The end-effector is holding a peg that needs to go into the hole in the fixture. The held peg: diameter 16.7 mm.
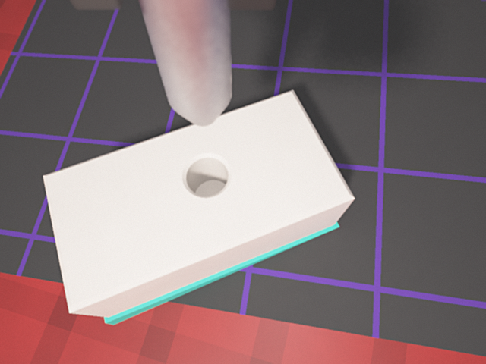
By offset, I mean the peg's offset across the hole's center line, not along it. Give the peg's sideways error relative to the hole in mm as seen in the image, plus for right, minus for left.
+3.6 mm
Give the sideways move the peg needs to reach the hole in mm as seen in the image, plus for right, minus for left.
-3.6 mm
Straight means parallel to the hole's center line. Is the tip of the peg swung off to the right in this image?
No.
